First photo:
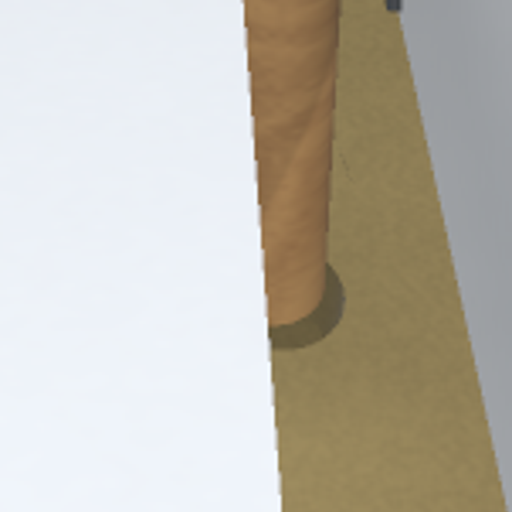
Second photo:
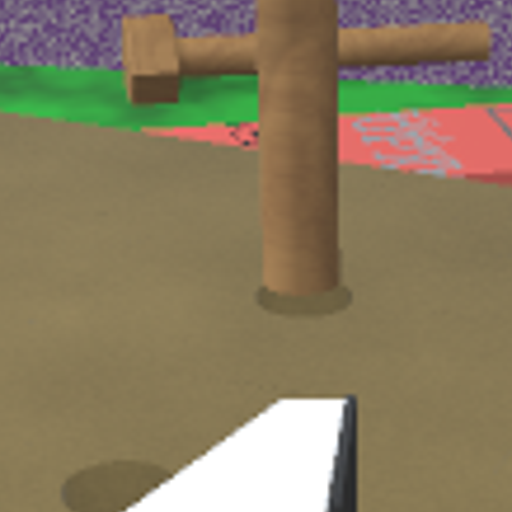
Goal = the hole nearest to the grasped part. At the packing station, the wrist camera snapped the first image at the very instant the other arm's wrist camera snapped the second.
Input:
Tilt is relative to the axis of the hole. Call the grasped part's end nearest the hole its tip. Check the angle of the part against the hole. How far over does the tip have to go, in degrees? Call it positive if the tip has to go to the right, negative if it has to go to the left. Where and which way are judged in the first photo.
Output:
-3°

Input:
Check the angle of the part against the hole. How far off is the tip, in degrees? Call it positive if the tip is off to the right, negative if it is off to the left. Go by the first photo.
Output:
+3°

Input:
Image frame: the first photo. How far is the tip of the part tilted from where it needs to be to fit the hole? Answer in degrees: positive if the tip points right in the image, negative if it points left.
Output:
+3°
